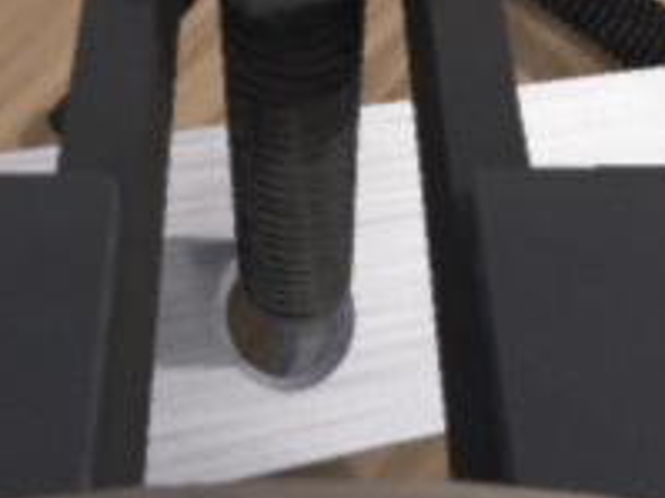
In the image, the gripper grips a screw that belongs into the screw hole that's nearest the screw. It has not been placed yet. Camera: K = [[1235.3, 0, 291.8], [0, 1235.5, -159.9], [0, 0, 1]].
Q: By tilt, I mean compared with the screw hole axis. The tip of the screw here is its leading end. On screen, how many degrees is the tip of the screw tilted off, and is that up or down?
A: 27°, down
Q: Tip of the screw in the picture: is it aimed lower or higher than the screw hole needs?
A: lower
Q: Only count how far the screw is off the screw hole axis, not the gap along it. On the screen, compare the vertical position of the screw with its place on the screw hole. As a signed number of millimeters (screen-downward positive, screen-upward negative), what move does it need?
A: +4 mm
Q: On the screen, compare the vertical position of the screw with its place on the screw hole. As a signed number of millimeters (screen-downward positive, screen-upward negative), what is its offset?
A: -4 mm
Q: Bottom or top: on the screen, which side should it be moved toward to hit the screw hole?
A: bottom
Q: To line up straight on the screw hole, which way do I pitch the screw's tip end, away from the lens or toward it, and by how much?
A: Toward the lens, 7°
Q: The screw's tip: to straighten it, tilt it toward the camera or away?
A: Toward, by 7°.
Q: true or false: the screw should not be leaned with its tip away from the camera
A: true
